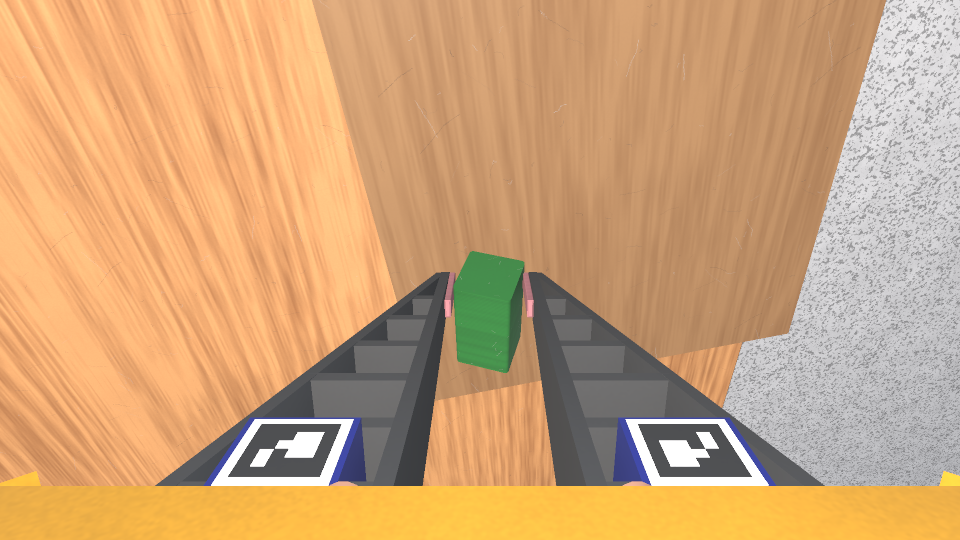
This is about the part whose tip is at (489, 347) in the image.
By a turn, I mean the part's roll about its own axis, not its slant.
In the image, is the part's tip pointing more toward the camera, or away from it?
away

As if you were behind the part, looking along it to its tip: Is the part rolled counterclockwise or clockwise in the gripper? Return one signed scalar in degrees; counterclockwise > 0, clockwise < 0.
-17
